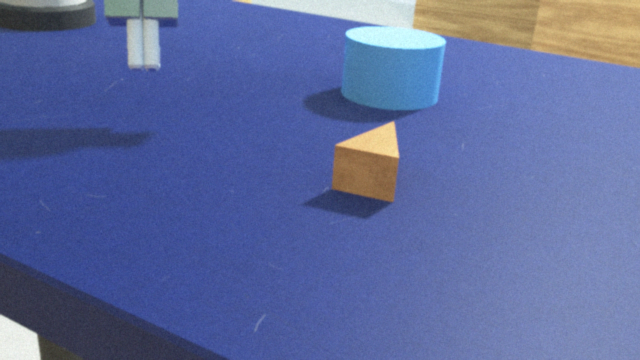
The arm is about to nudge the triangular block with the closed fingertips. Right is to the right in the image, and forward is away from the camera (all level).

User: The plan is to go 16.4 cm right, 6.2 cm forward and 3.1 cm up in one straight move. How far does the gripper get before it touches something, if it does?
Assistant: All the way
